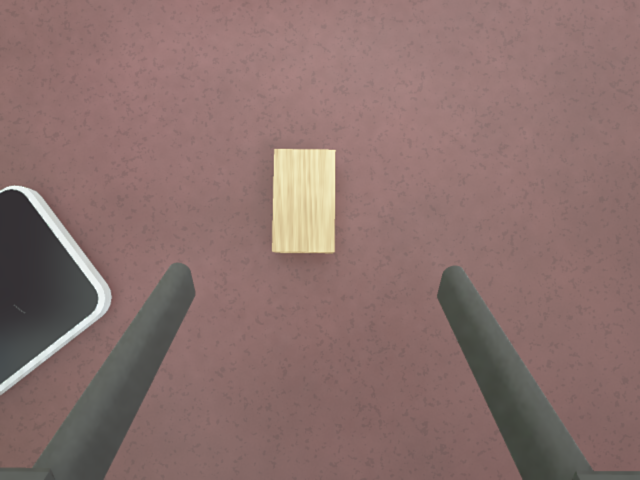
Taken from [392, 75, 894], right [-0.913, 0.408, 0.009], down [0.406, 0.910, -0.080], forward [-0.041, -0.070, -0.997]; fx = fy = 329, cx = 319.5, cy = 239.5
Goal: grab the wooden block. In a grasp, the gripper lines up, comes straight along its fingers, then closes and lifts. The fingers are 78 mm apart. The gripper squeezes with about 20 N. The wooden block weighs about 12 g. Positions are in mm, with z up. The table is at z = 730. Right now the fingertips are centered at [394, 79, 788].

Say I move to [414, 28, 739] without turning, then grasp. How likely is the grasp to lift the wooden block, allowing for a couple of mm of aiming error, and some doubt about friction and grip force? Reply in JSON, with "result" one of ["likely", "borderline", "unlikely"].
{"result": "unlikely"}

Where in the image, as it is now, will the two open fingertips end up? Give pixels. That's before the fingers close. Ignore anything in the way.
[152, 194] and [316, 196]

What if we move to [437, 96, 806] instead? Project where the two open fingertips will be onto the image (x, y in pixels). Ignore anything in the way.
[37, 412] and [342, 414]
